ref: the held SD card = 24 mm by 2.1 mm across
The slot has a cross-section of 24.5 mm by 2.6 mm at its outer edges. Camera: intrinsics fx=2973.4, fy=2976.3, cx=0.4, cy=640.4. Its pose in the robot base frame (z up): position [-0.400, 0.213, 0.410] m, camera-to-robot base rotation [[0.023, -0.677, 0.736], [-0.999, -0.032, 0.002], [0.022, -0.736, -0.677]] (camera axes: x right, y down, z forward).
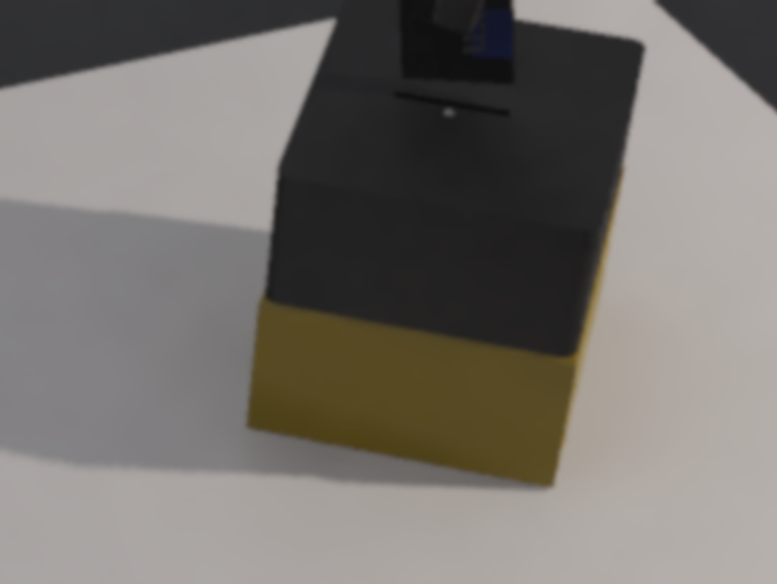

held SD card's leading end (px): [458, 79]
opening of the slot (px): [452, 103]
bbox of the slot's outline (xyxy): [394, 90, 510, 116]
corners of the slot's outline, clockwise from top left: [396, 90], [510, 109], [508, 116], [394, 96]
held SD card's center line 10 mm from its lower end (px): [457, 38]
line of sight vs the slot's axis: 58°
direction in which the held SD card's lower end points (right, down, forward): [0.12, 0.76, 0.64]
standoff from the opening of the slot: 3 mm
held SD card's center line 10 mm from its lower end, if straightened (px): [464, 38]
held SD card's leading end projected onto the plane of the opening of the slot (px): [456, 93]
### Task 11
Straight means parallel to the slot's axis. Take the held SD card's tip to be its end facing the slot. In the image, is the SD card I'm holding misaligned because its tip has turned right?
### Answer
Yes
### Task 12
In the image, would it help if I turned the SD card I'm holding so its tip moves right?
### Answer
No
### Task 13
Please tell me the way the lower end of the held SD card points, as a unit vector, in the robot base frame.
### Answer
[-0.04, -0.14, -0.99]
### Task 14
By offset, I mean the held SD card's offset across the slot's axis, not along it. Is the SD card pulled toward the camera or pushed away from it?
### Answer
pushed
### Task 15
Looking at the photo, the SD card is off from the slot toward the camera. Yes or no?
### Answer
No
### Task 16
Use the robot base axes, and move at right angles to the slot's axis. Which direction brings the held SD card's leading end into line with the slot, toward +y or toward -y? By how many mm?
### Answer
1 mm +y
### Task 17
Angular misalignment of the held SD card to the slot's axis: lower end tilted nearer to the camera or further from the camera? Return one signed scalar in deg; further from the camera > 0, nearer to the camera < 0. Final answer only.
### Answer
-1
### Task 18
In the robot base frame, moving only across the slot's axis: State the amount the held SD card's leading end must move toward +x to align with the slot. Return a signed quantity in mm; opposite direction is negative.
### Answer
-4
